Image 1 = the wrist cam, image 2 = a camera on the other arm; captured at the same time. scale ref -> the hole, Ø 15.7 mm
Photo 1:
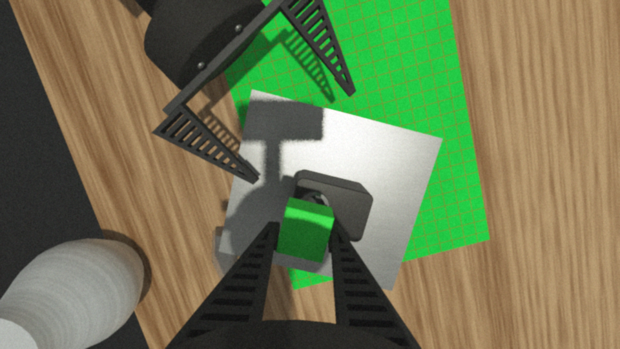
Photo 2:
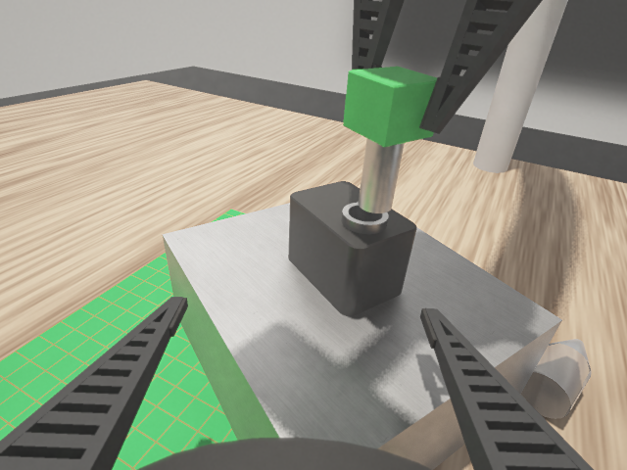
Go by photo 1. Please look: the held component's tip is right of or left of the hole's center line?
Left
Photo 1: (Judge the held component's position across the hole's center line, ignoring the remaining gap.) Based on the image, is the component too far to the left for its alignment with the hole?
Yes
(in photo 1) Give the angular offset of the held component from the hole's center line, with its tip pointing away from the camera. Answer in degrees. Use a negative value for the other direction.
+2
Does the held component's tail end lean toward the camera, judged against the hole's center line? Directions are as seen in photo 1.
Yes
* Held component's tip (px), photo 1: (306,207)
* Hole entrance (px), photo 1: (314,206)
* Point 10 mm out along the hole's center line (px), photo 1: (314,210)
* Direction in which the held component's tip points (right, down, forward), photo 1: [0.01, -0.15, 0.99]
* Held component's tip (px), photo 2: (374,204)
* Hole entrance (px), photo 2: (365,213)
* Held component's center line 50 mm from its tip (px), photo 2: (394,85)
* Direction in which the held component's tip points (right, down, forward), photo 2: [-0.05, 0.82, 0.57]
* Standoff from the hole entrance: 7.1 mm
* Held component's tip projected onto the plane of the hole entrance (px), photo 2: (372,218)
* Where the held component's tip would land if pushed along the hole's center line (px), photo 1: (306,204)
